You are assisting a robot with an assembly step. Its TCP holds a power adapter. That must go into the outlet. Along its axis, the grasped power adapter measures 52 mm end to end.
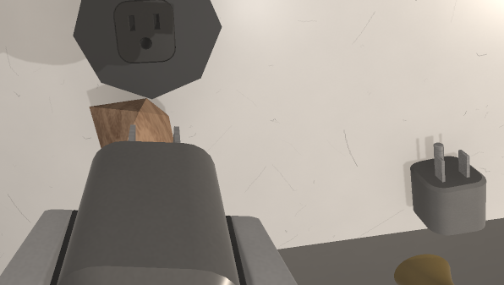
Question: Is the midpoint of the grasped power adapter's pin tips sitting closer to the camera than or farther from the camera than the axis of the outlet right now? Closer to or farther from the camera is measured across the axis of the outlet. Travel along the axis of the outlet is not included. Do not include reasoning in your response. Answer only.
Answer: Farther
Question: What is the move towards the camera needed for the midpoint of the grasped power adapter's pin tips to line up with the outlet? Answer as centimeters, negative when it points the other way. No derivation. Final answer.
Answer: 1.05
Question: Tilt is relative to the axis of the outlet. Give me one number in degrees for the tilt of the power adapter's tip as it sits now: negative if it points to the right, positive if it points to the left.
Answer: +4°
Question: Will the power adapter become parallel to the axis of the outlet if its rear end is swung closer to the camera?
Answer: Yes
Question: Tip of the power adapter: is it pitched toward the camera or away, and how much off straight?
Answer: Toward, 2°
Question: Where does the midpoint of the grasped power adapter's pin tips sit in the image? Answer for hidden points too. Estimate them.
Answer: (154, 148)
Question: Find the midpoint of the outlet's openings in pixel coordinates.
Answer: (144, 32)
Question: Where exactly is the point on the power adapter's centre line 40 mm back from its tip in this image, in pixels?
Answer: (149, 268)
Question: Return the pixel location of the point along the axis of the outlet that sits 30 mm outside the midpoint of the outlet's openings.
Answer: (137, 49)
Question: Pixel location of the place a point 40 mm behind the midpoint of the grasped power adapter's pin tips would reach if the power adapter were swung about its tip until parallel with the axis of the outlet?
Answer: (138, 261)
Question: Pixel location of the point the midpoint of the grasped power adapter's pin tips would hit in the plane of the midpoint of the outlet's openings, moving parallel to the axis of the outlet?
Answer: (166, 58)
